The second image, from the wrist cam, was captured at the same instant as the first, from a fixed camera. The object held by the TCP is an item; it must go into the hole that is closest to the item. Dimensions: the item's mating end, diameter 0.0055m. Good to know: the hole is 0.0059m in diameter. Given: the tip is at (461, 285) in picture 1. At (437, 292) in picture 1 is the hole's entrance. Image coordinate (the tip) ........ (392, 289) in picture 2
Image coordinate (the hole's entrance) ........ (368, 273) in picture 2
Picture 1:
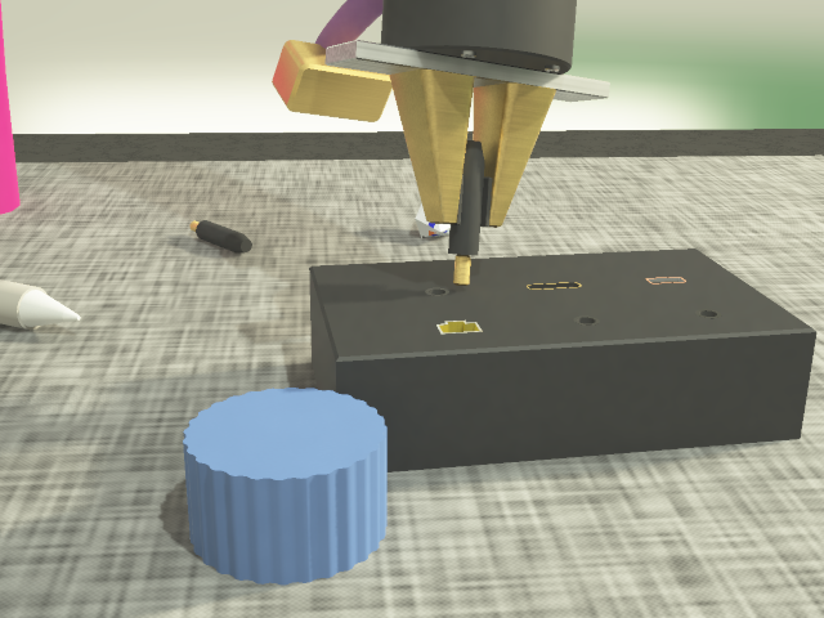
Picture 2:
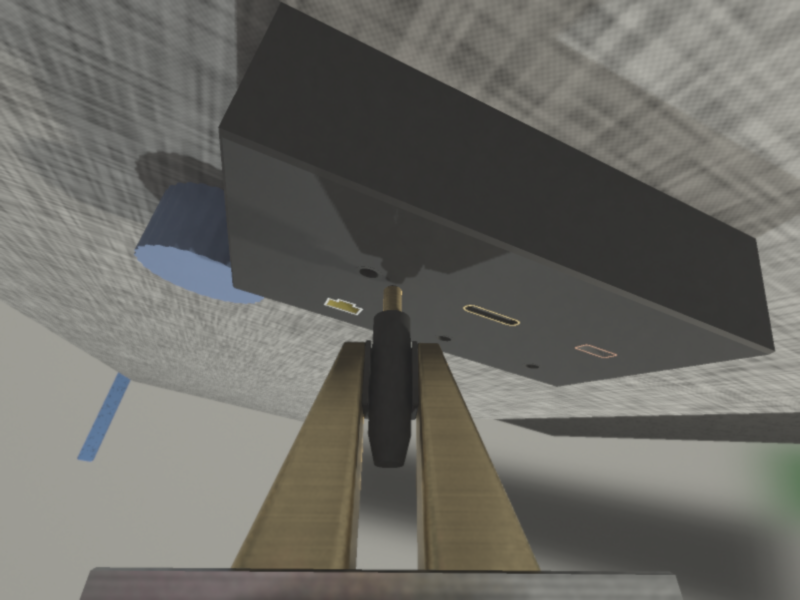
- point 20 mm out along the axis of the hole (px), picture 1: (438, 237)
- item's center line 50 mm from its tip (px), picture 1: (470, 142)
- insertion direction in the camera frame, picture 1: [-0.01, 0.94, 0.35]
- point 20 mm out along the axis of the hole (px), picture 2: (352, 336)
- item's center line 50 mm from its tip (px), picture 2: (389, 463)
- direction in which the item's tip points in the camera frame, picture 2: [0.01, -0.82, 0.57]
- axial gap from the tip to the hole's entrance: 2.1 mm
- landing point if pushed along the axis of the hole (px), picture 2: (394, 282)
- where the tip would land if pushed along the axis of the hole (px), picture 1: (460, 291)
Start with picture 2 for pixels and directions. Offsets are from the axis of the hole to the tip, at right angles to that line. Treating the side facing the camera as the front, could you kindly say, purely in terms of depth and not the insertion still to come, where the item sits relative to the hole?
Behind it
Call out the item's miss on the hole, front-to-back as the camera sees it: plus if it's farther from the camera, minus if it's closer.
+2.3 mm
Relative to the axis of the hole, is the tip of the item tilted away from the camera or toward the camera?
away
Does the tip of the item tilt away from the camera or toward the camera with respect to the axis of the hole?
away
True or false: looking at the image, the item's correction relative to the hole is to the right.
False
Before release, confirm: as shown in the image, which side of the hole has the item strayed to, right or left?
Right
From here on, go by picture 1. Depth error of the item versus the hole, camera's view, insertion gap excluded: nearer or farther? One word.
farther
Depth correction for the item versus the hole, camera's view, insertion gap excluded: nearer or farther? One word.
nearer
